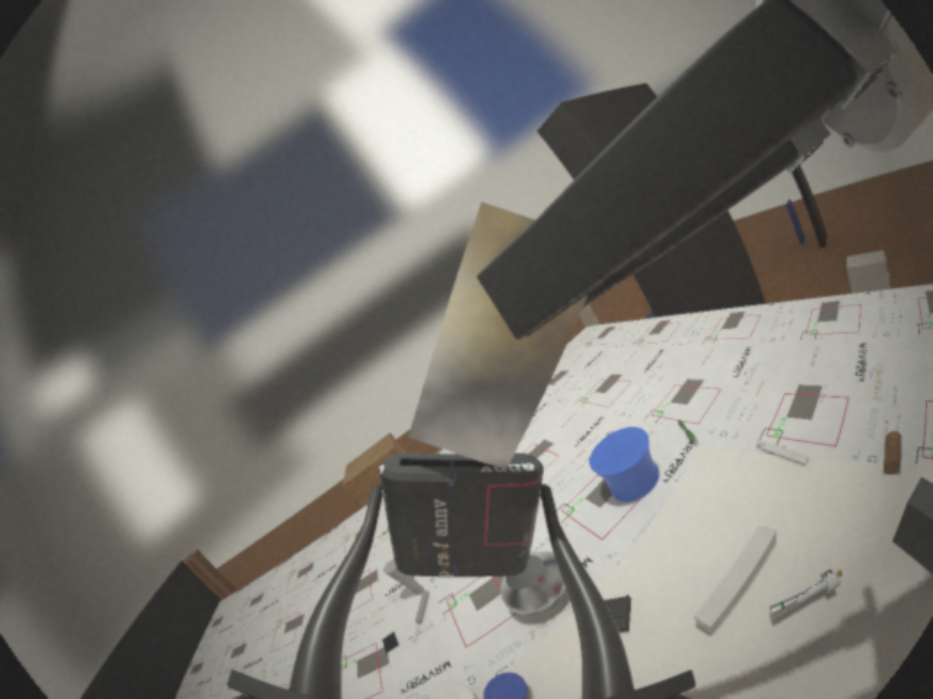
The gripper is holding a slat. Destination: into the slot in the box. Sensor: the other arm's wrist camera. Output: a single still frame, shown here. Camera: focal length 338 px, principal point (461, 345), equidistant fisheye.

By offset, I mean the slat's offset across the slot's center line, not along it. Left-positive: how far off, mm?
-2 mm
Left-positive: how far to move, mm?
2 mm
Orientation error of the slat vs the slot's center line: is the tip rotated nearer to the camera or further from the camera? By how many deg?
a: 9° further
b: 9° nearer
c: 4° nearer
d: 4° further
a
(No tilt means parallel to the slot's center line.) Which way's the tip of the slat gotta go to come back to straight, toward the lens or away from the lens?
Toward
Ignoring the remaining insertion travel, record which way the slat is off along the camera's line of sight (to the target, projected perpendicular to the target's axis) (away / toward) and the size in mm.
Toward, 2 mm
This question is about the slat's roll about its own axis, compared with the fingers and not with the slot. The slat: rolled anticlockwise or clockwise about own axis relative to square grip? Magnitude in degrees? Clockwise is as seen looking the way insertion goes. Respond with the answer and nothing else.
anticlockwise, 28°
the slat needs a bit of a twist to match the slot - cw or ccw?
ccw
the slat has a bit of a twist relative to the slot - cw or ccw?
cw
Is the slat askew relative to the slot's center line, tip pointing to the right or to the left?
left
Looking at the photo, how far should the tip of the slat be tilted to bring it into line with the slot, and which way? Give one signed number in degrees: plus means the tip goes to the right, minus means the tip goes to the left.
17°
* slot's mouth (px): (452, 462)
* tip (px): (458, 451)
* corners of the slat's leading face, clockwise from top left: (410, 431), (506, 463), (506, 469), (408, 437)
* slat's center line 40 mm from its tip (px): (498, 349)
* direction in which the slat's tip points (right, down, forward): [-0.30, 0.88, 0.36]
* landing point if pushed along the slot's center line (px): (458, 464)
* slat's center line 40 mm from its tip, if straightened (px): (457, 338)
